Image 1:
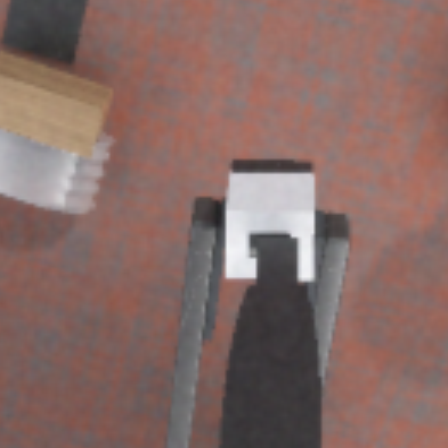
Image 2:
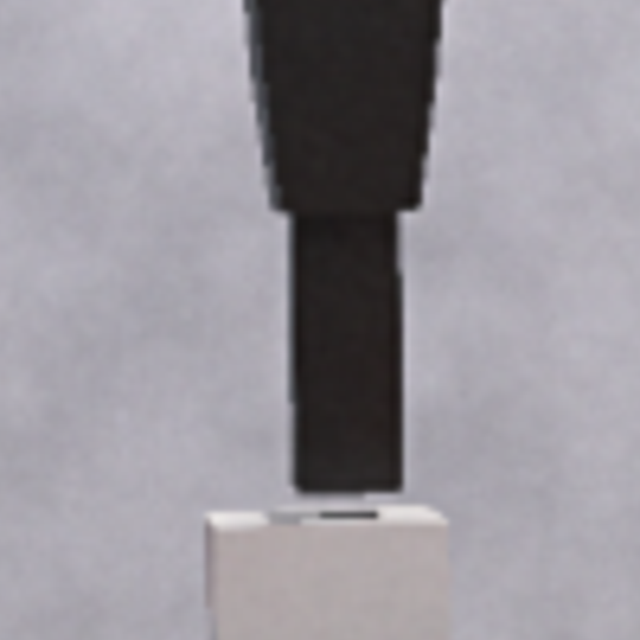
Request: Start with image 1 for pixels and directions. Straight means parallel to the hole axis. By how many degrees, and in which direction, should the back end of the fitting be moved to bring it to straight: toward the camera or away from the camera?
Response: 6.0°, toward the camera
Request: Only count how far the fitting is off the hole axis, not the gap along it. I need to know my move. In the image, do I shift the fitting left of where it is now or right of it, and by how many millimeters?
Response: Left of it, 2 mm
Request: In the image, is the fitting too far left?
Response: No
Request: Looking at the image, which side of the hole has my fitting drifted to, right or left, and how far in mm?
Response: Right, 2 mm
